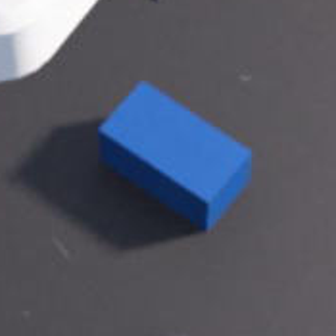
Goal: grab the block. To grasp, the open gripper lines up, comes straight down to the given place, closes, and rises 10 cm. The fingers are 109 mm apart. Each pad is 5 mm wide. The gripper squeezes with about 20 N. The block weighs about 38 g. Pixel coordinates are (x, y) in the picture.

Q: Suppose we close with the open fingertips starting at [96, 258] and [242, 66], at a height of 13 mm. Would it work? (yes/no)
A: yes
